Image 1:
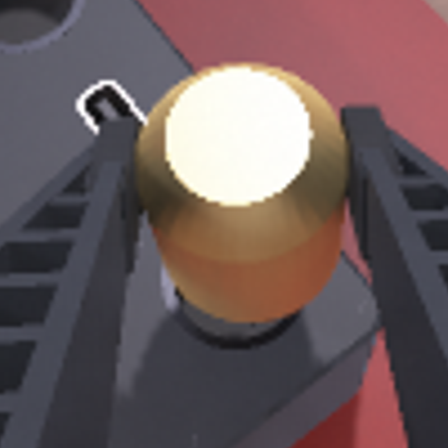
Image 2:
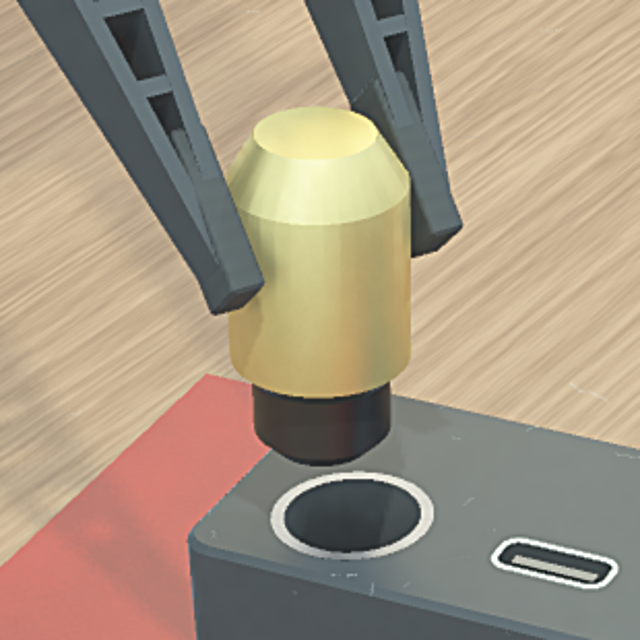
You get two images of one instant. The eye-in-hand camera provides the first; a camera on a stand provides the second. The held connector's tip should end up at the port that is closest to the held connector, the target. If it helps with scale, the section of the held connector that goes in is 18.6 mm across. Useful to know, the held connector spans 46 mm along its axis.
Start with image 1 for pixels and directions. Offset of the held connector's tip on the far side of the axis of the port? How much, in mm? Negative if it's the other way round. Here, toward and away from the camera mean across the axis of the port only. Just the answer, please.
-2.0
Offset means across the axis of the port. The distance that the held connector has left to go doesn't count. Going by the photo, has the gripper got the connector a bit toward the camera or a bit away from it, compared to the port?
A bit toward the camera, 2.0 mm.
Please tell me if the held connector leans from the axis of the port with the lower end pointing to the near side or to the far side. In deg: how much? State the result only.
0°
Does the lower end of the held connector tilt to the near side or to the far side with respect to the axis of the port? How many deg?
0°
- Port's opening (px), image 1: (236, 275)
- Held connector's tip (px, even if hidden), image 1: (255, 263)
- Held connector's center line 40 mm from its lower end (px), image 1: (240, 156)
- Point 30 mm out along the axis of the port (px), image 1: (231, 208)
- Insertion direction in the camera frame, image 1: [0.00, 0.46, 0.89]
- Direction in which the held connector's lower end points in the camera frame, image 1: [0.03, 0.46, 0.89]
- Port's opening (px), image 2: (352, 515)
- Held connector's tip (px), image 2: (323, 442)
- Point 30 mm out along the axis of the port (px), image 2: (341, 325)
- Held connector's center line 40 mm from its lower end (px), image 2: (316, 176)
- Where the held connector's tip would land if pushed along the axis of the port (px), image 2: (327, 514)
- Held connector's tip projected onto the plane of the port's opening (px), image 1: (256, 287)
